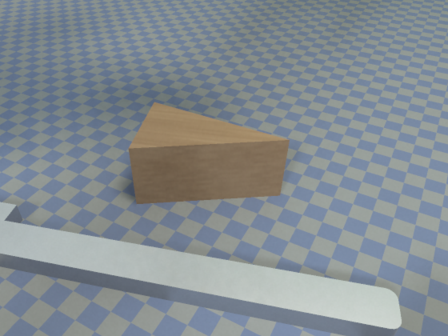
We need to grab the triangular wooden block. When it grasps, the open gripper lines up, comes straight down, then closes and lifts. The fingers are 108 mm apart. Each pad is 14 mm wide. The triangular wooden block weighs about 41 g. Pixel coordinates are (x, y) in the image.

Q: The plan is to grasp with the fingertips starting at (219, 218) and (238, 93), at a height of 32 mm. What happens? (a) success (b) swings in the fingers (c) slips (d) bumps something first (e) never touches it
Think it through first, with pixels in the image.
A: Way in: clear.
The fingers overlap it by 6 mm from their tips.
Width at the pads: 20 mm
Once gripped, the pads press on it about 15° from head-on.
Weight: about 41 g
Center of mass: (190, 157), 22 mm horizontally from the middle of where it's gripped
The pads can hold that.
Answer: a
